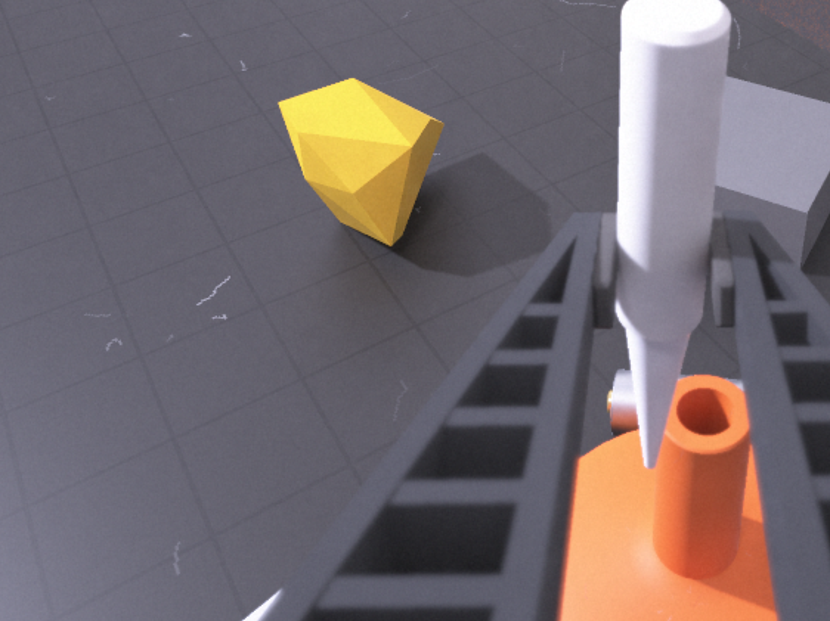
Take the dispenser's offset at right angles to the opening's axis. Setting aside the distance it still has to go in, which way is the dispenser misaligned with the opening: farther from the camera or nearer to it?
Nearer
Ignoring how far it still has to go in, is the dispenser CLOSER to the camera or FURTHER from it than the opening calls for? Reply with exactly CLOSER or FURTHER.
CLOSER
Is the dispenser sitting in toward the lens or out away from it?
in
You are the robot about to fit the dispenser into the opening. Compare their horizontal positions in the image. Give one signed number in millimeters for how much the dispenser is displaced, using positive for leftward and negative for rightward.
+7.9 mm
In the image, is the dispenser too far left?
Yes
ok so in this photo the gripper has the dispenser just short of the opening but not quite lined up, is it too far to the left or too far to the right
too far to the left
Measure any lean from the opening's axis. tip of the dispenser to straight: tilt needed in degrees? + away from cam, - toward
-3°
